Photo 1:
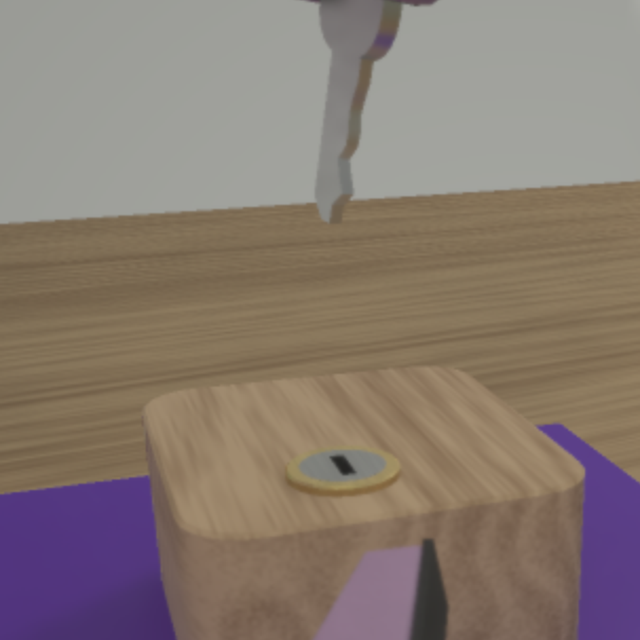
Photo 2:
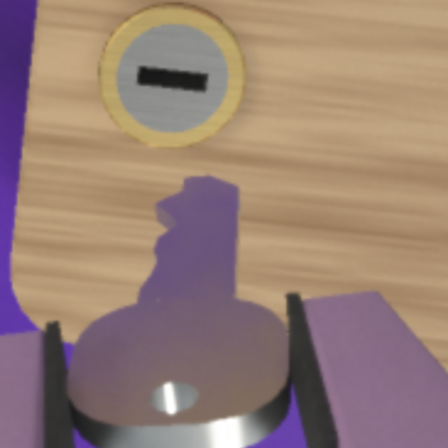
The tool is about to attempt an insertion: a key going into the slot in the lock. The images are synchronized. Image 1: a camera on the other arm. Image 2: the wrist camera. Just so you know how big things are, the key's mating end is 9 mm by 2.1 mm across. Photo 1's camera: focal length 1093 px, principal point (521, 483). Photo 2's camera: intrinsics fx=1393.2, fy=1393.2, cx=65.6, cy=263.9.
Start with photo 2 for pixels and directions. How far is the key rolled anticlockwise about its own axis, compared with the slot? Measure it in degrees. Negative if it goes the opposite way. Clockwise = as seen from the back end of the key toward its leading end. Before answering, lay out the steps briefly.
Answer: Across its leading end, its midline runs from (185, 186) to (210, 184)
Matched to the slot, that would run from (185, 183) to (210, 187)
So it's rolled about 14° anticlockwise
So: 14
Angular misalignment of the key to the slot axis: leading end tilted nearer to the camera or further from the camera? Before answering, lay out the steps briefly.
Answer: Leading end at (198, 185)
30 mm back along its center line: (182, 344)
If it were straight, that would be at (222, 301)
The difference has a component of 37.3 px further from the camera
At about 10.36 px/mm, that's 37.3 / 10.36 = 3.6 mm
Its back end leans asin(3.6 / 30) = 7° that way, so its leading end points nearer to the camera
So: Nearer
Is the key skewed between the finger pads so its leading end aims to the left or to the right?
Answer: Right
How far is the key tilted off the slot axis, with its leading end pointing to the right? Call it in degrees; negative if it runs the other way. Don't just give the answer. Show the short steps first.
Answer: Leading end at (198, 185)
30 mm back along its center line: (182, 344)
If it were straight, that would be at (222, 301)
The difference has a component of 47.4 px to the left
At about 11.51 px/mm, that's 47.4 / 11.51 = 4.1 mm
Its back end leans asin(4.1 / 30) = 8° that way, so its leading end points to the right
So: 8
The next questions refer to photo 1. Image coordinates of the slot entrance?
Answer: (342, 465)
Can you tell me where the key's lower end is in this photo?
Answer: (331, 221)
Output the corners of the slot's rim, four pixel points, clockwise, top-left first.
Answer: (328, 456), (343, 454), (357, 473), (342, 475)
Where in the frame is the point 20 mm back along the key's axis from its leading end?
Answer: (348, 91)
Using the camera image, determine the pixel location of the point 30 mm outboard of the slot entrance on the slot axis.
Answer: (334, 294)
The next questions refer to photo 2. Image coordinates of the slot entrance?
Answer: (172, 79)
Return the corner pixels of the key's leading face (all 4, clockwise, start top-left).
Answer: (184, 177), (209, 175), (211, 193), (186, 195)
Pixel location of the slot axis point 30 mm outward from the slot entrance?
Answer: (185, 148)
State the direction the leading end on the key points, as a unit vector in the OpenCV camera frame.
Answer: [0.13, -0.52, 0.85]
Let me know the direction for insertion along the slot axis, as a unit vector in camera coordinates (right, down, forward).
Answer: [0.02, -0.39, 0.92]
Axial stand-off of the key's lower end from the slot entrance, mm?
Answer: 41.6 mm
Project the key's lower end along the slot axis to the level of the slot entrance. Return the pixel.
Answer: (176, 81)
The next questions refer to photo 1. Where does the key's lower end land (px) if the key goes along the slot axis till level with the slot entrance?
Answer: (343, 463)
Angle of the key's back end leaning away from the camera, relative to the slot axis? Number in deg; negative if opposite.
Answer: -3
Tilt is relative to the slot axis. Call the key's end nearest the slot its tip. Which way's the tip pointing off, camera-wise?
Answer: Away from the camera.
